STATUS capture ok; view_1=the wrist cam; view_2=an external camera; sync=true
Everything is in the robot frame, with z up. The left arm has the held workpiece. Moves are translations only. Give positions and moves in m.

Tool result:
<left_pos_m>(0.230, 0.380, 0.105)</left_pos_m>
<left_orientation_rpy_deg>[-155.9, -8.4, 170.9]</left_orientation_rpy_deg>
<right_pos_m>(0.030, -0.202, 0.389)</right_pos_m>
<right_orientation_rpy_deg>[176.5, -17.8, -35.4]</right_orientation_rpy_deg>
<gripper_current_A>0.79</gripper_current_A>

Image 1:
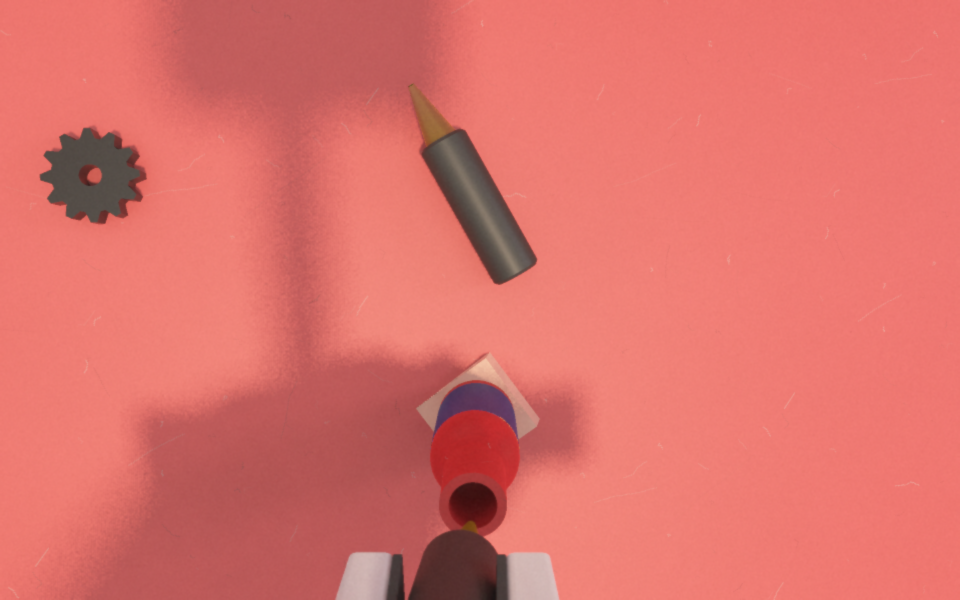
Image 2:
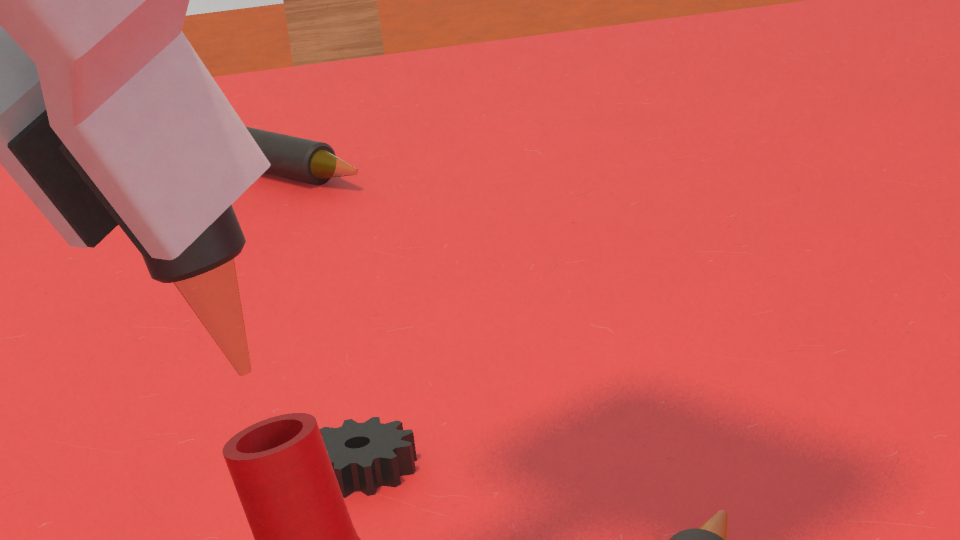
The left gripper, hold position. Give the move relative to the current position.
(0.000, 0.000, 0.000)

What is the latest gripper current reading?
0.79 A
